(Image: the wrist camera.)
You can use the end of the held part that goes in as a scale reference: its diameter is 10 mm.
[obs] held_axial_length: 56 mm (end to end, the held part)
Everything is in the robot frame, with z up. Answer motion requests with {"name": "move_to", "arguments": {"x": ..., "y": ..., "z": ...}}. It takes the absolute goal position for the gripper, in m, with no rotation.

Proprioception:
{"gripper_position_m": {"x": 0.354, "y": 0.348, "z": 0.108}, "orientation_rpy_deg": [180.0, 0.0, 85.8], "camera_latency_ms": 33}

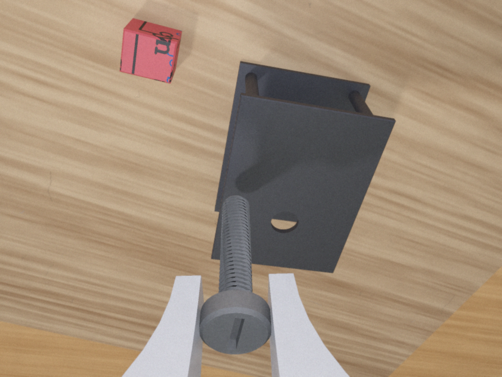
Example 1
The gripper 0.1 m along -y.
{"name": "move_to", "arguments": {"x": 0.354, "y": 0.248, "z": 0.108}}
